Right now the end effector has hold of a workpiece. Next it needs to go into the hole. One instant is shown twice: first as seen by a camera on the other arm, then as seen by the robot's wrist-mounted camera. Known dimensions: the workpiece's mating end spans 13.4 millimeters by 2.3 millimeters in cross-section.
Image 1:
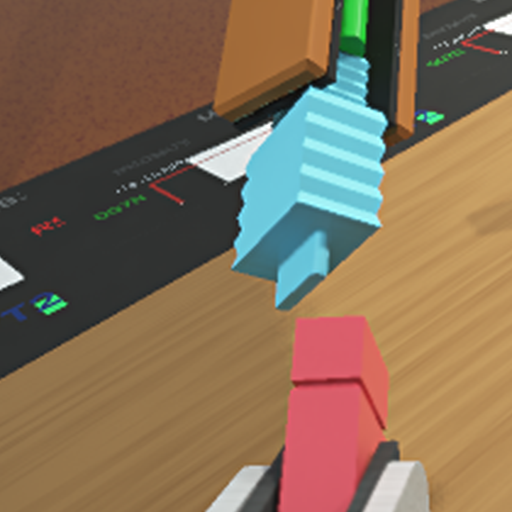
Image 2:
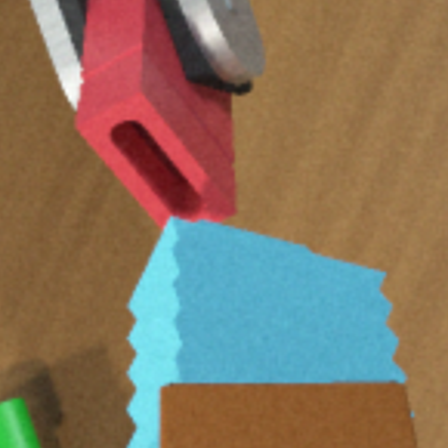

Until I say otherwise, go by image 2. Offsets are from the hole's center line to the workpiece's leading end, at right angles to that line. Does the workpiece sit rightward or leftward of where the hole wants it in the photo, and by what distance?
Rightward, 9.7 mm

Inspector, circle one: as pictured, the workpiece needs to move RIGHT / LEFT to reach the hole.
Left

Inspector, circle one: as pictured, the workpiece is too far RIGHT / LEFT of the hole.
Right

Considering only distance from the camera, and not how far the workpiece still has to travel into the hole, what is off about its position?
It is too far from the camera

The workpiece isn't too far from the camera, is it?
Yes, it is.

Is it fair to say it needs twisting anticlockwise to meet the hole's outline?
No

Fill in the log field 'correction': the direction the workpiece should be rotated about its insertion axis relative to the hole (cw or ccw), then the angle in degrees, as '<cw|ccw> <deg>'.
cw 37.2

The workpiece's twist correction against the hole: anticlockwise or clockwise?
The twist correction is clockwise.

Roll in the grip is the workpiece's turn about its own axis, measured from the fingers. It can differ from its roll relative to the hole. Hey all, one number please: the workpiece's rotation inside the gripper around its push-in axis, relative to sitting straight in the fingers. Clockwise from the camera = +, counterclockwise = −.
19.1°
